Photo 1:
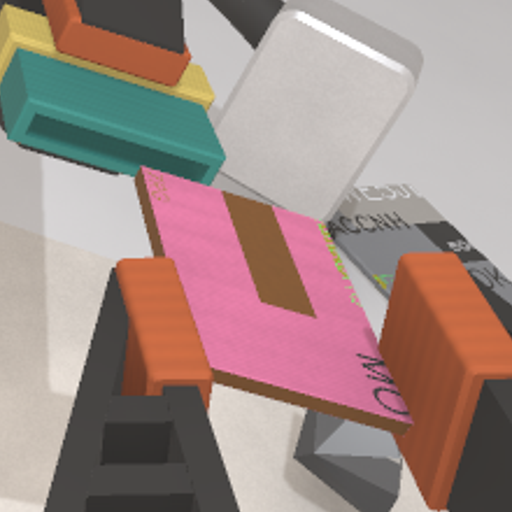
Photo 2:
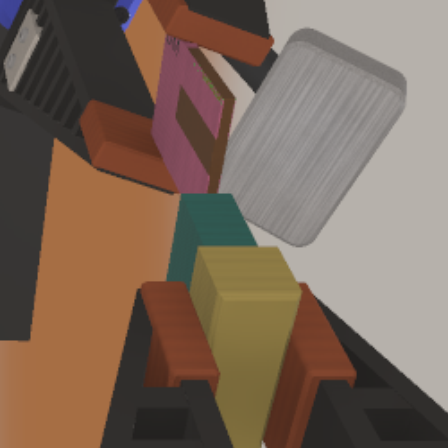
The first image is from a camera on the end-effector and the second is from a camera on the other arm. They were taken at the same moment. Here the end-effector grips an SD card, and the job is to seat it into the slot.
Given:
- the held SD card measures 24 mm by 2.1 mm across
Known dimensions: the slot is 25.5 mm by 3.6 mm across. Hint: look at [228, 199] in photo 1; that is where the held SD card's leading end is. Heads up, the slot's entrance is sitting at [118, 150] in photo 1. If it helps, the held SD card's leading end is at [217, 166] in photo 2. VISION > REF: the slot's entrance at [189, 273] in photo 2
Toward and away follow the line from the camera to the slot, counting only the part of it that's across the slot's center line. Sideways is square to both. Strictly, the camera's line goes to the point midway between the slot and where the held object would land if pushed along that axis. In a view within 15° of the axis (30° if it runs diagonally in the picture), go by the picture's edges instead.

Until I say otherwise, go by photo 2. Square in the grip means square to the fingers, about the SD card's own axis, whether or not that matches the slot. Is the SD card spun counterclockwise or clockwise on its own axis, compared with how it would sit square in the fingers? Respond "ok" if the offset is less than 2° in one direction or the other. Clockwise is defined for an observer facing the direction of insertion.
clockwise
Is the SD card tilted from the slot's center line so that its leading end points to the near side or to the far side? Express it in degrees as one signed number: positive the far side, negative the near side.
-0.5
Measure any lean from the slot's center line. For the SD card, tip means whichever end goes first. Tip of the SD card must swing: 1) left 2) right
1
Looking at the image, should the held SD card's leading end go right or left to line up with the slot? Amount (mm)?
left, 10.2 mm
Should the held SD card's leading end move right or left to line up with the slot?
left
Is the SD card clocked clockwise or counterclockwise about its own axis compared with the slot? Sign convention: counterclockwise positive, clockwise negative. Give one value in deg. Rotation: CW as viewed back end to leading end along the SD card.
0.4
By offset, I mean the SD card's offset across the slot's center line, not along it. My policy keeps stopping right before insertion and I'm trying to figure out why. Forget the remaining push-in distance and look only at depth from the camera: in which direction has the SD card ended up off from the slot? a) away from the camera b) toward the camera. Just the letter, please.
b
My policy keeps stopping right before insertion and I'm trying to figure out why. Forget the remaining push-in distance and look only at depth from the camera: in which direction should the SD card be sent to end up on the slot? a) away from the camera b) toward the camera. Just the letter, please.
a
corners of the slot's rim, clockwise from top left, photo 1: [35, 112], [210, 165], [198, 186], [24, 134]
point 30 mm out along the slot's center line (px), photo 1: [166, 300]
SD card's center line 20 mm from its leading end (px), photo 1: [270, 314]
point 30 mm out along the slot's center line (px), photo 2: [146, 164]
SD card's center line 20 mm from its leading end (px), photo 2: [182, 108]
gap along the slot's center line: 17.3 mm
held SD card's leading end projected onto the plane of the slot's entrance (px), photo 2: [250, 231]
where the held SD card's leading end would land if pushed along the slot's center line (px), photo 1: [195, 121]
